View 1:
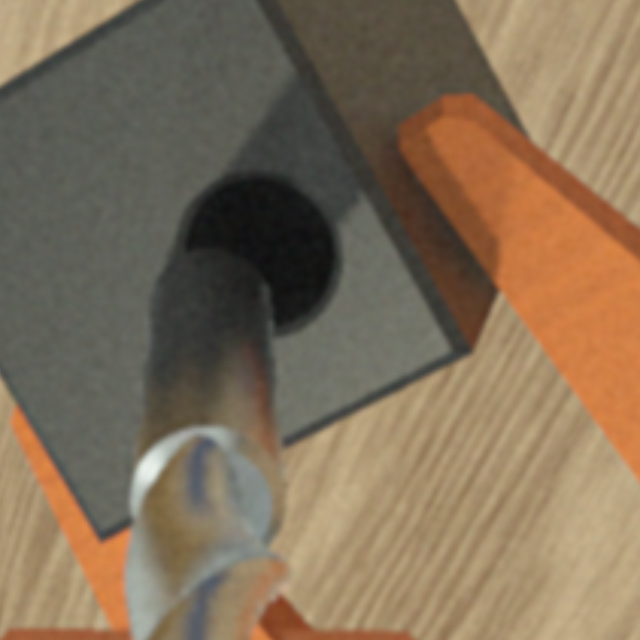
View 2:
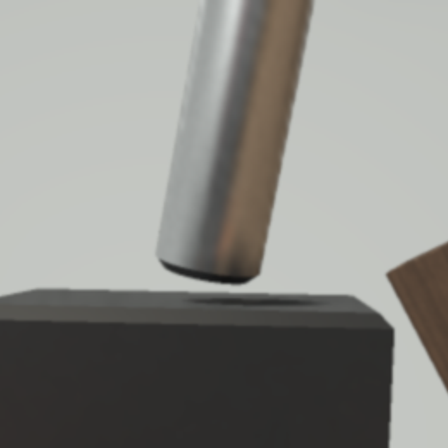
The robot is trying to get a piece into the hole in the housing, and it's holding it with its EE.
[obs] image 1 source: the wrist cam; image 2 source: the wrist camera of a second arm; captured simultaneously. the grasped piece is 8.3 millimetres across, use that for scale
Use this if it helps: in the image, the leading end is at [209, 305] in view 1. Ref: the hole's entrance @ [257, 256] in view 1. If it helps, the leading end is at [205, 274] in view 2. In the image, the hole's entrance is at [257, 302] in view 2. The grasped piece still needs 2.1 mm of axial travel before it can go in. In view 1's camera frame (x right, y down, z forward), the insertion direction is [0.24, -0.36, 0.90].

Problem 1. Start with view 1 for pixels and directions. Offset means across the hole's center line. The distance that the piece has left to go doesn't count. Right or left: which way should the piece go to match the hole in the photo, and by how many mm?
Right, 2.9 mm
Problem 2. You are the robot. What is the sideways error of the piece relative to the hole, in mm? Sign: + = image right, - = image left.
-2.9 mm
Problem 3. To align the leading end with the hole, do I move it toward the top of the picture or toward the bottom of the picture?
up
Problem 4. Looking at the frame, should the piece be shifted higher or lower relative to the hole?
Higher
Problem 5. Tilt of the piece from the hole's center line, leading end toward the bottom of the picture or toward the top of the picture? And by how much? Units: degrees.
1° up
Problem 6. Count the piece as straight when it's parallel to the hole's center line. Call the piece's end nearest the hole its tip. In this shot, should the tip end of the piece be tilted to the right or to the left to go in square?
It should be tilted to the right.
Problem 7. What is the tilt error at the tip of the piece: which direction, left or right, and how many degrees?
Left, 12°
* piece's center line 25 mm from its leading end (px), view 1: [209, 422]
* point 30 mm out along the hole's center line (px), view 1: [154, 374]
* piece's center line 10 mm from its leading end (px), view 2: [230, 144]
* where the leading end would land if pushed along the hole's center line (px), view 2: [205, 301]
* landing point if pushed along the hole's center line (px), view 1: [216, 297]
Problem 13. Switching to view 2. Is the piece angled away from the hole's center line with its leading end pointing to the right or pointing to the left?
left
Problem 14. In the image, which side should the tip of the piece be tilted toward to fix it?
Right
